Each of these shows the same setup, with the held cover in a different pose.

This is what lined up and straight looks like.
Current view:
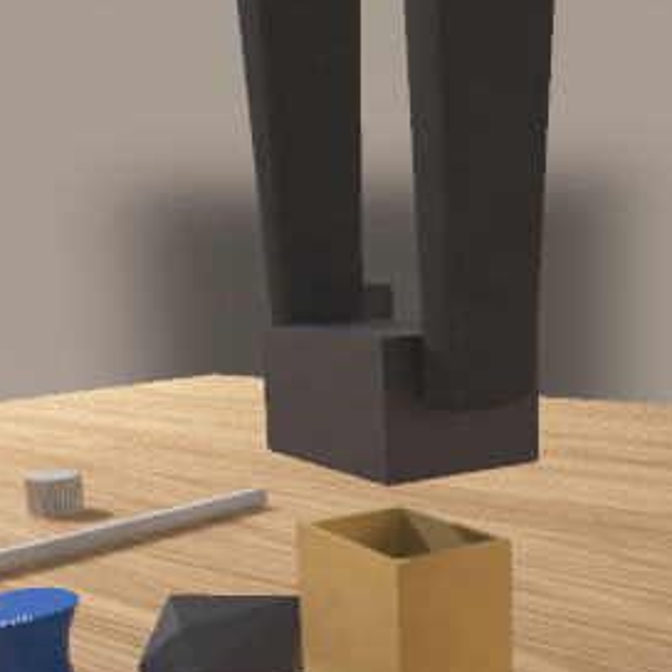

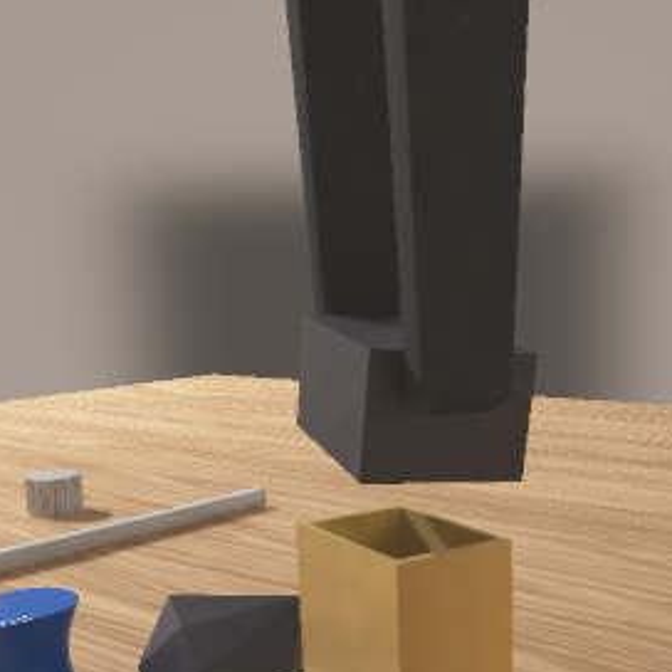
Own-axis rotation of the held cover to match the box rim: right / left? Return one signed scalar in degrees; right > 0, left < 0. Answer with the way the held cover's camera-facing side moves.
+13

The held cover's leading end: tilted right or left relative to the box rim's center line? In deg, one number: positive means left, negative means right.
+7

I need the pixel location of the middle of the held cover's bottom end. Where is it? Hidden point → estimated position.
(401, 452)

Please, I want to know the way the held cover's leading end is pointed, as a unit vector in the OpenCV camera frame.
[-0.08, 0.96, 0.26]

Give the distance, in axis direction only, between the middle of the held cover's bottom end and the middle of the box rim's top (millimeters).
8.6

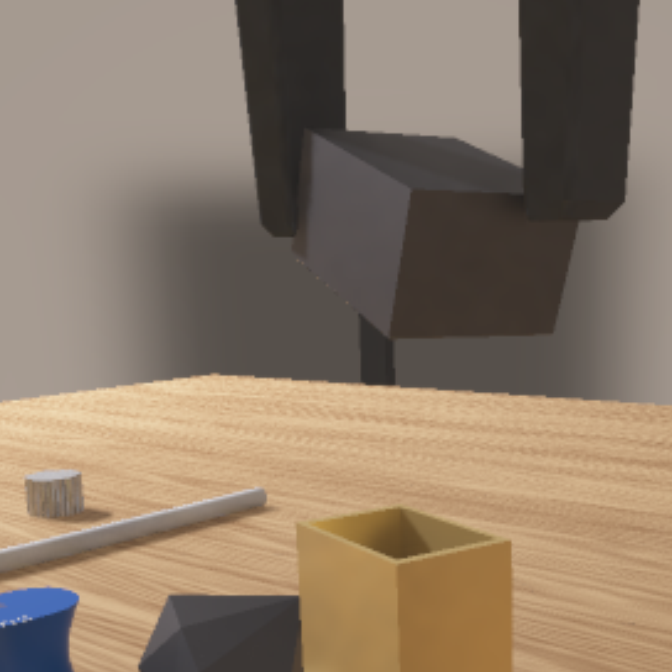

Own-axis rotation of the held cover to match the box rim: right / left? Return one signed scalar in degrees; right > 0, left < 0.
+6

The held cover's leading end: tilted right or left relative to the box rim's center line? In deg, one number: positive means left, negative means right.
+10

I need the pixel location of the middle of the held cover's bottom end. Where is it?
(414, 293)

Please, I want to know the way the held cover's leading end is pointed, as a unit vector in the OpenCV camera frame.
[-0.14, 0.88, 0.46]

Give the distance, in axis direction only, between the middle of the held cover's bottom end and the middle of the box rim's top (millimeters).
30.1

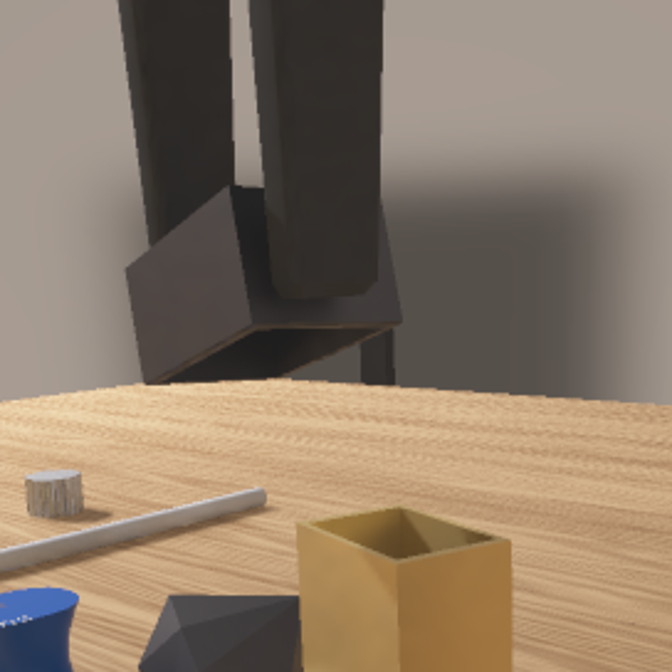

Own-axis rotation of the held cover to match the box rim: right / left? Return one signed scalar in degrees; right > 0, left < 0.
-6

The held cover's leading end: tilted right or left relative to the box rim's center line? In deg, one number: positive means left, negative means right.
-7

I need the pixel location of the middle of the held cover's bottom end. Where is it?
(268, 356)

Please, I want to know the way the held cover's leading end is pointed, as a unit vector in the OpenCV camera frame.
[0.17, 0.98, -0.07]

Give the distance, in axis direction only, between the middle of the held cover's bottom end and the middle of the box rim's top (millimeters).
22.7

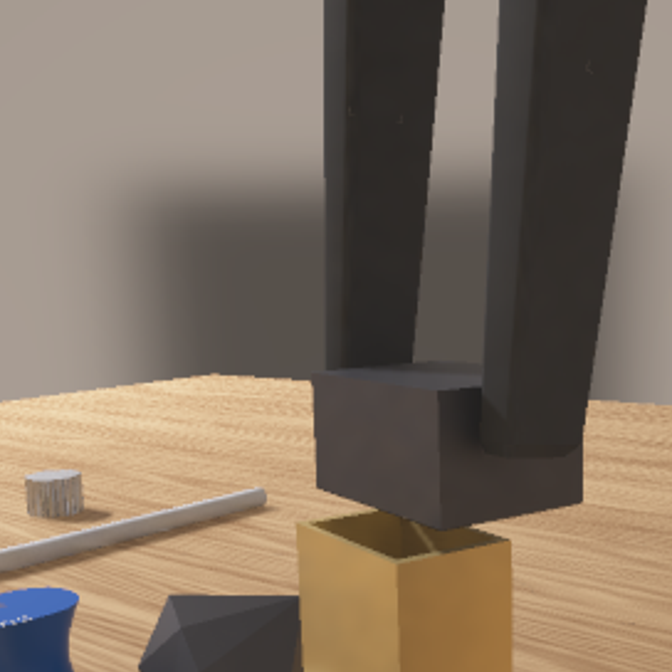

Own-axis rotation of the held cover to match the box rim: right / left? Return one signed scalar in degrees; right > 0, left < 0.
0

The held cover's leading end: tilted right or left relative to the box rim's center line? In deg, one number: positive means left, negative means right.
0

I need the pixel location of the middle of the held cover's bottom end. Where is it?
(442, 496)

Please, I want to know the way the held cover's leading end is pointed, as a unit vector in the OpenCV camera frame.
[0.04, 0.98, 0.20]

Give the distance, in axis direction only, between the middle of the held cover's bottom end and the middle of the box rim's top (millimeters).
3.4

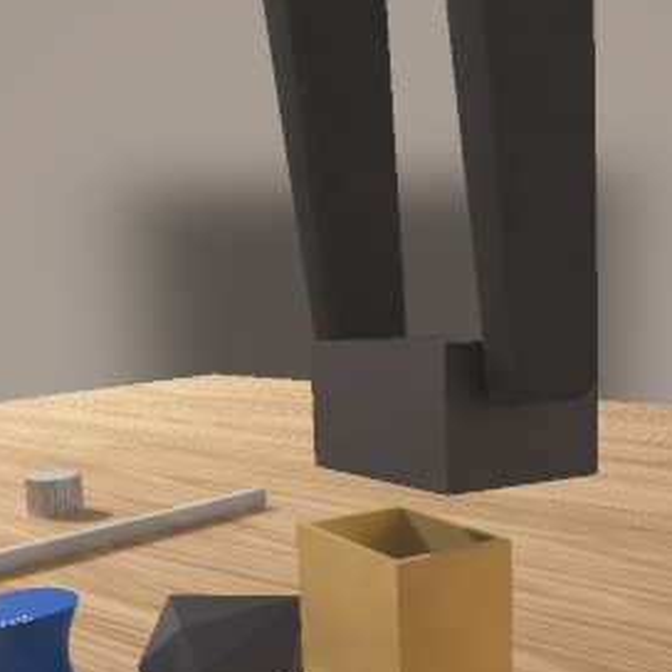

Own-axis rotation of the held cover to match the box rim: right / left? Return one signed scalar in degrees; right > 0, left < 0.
0

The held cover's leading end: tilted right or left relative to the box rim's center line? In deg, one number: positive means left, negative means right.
0

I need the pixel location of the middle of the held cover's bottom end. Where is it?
(448, 470)

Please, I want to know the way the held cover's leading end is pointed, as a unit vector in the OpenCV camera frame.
[0.03, 0.99, 0.15]

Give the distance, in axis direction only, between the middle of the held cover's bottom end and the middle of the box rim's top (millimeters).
8.3

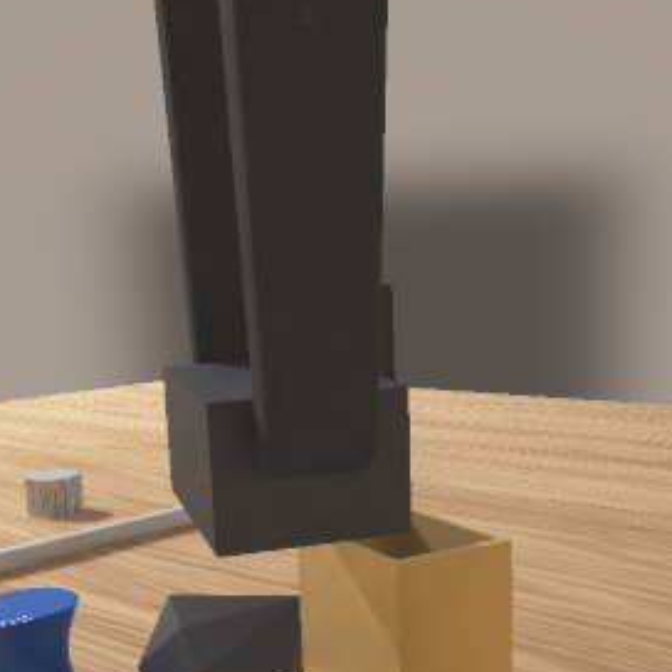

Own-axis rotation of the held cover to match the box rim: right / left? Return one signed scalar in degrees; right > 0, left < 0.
+12

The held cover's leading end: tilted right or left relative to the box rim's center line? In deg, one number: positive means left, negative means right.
0

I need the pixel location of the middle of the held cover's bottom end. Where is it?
(281, 511)

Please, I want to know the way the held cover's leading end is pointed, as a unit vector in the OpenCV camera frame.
[0.03, 0.97, 0.24]

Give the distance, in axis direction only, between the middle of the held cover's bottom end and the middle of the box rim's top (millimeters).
5.3

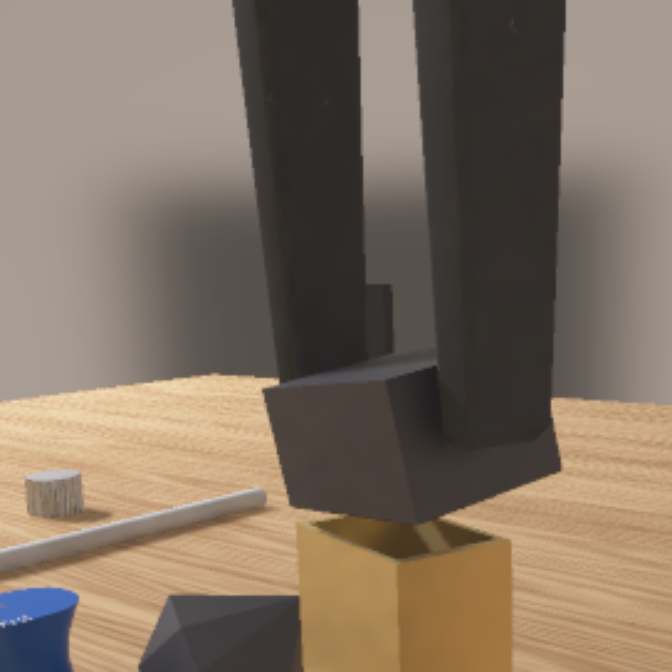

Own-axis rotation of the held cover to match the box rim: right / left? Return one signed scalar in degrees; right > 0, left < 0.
-1

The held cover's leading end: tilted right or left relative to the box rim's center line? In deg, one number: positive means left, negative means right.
-11

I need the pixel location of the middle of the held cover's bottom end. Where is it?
(419, 491)

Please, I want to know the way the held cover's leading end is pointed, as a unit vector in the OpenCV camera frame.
[0.22, 0.96, 0.18]

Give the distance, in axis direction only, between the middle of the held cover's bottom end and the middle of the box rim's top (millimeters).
5.6
